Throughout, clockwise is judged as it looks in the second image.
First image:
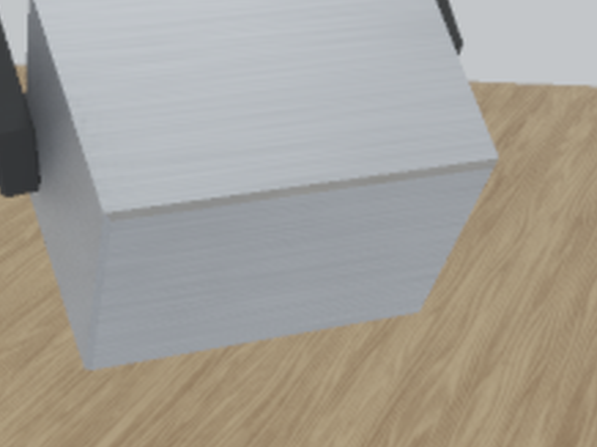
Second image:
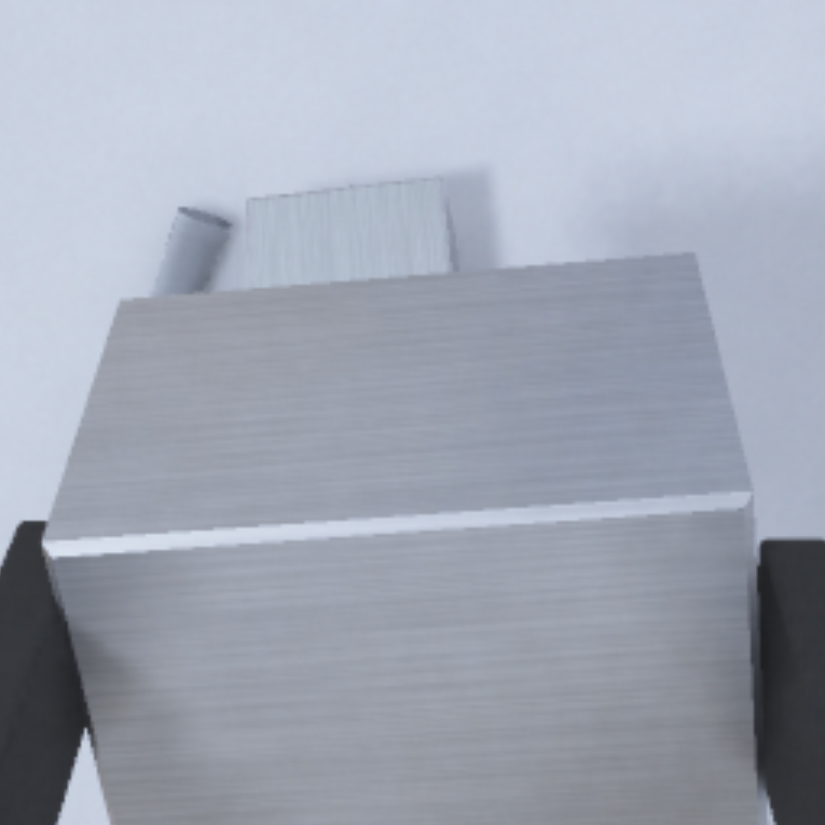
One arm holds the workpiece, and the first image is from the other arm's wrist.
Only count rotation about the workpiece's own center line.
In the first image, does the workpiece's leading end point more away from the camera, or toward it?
Toward
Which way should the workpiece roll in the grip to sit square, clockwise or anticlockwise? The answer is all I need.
Clockwise
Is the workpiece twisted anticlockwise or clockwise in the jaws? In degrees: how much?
Anticlockwise, 7°
